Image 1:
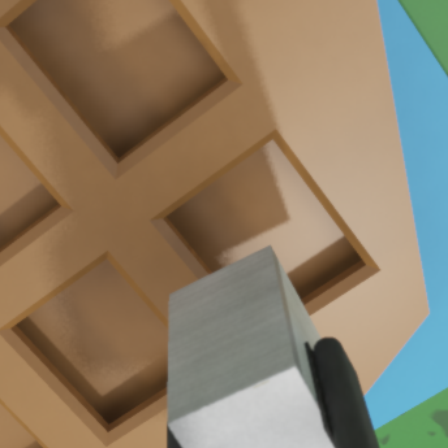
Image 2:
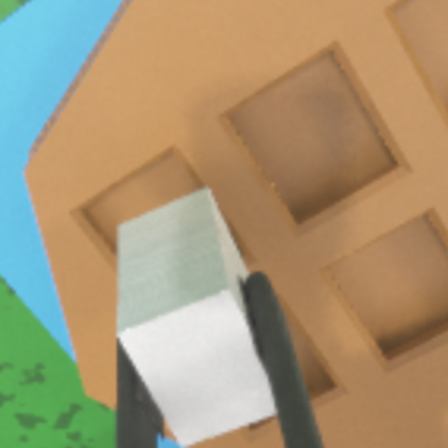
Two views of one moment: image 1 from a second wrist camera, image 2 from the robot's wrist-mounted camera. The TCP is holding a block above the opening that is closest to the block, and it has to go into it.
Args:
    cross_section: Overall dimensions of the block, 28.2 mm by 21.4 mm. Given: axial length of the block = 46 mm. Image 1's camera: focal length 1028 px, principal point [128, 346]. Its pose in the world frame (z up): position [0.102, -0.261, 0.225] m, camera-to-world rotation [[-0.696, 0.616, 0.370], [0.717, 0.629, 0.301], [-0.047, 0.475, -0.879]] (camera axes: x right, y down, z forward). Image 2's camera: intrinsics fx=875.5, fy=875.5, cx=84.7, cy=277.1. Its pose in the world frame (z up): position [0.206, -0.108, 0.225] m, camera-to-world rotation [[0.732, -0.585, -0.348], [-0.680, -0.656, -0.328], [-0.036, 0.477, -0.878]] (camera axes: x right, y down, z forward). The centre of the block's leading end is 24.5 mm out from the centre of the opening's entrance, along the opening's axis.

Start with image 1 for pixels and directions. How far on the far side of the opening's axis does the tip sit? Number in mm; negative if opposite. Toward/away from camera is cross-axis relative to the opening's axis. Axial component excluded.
6
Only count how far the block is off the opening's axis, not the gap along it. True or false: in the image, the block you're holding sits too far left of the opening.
True
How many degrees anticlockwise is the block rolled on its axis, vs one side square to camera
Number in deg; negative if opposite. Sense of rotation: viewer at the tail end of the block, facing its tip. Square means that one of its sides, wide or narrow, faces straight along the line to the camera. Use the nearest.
19
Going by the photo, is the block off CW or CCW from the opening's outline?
It's off 9° CW.
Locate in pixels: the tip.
[252, 327]
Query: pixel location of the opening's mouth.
[265, 245]
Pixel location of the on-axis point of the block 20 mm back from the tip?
[259, 379]
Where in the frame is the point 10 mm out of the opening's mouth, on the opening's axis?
[269, 264]
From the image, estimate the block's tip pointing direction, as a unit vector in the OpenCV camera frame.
[0.04, -0.48, 0.88]
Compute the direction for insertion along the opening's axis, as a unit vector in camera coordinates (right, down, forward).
[0.05, -0.47, 0.88]
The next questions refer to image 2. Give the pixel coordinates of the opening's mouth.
[163, 237]
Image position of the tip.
[188, 257]
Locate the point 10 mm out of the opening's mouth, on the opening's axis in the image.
[165, 254]
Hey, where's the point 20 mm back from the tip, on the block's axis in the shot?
[194, 301]
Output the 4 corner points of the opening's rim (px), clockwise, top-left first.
[79, 214], [173, 154], [246, 259], [155, 312]
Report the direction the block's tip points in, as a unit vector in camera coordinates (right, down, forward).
[0.04, -0.48, 0.88]
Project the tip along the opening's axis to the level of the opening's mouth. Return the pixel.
[181, 212]
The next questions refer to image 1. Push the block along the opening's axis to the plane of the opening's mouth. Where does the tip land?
[245, 275]
